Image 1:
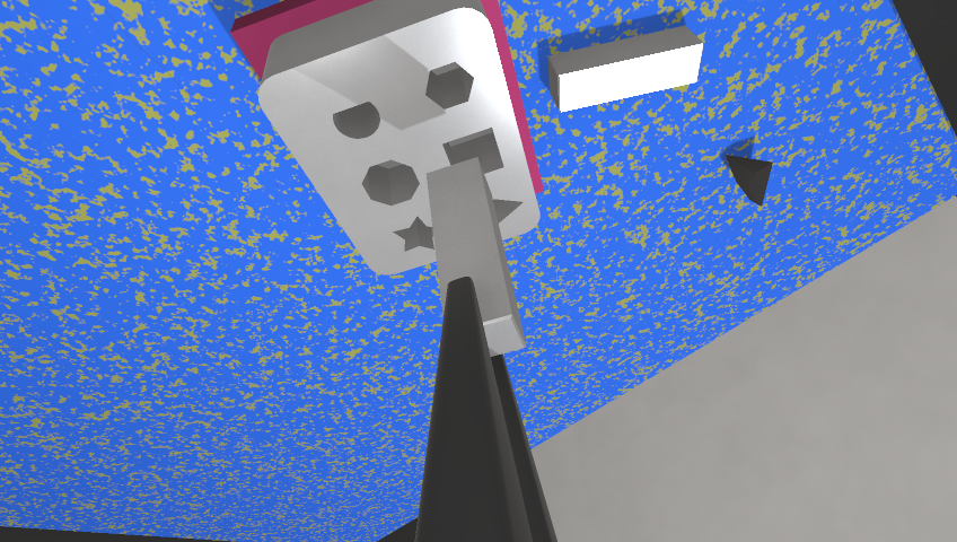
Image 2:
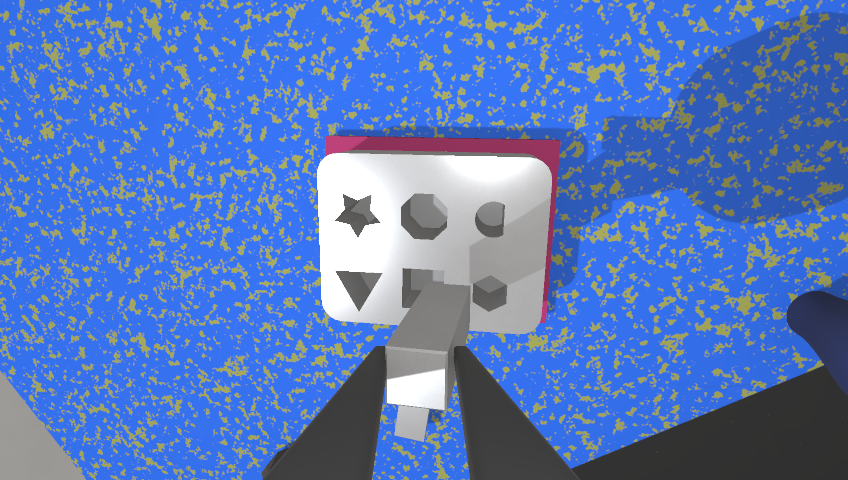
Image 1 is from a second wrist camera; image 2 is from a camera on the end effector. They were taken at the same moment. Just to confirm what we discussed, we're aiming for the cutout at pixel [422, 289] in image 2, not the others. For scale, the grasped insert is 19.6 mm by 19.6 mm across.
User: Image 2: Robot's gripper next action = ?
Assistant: Swing the grasped insert's tail end 4 deg right, pivoting on its tip. Move the grasped insert 14.2 mm left and 10.8 mm away from the camera. Then guide it straight in.
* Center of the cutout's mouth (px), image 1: [474, 156]
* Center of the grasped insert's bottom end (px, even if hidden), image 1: [459, 182]
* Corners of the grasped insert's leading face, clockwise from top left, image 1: [428, 172], [476, 157], [489, 192], [444, 206]
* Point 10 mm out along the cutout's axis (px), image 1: [477, 169]
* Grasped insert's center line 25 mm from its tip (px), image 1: [468, 231]
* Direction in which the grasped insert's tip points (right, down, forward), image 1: [-0.14, -0.77, 0.62]
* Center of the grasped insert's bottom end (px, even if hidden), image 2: [448, 304]
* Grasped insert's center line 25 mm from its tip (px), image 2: [439, 325]
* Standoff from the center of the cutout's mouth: 35.6 mm
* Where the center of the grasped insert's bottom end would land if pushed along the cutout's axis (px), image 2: [454, 279]
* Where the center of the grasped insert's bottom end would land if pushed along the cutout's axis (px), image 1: [448, 130]

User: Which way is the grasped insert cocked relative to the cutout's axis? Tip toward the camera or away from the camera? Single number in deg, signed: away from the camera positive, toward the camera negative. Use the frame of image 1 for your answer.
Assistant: -4
